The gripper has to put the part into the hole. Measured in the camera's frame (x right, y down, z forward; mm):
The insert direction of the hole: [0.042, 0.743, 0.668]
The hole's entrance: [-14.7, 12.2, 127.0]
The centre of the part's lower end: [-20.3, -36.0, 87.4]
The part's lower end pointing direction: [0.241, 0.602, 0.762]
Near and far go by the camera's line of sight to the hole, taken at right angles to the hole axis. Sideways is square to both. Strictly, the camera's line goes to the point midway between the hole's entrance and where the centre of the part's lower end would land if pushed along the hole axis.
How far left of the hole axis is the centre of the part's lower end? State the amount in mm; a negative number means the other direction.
+2
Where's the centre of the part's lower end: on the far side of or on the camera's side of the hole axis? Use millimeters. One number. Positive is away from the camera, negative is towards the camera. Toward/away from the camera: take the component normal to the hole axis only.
+3
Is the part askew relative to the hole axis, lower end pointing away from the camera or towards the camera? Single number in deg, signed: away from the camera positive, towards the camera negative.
+7
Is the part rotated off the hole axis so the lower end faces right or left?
right
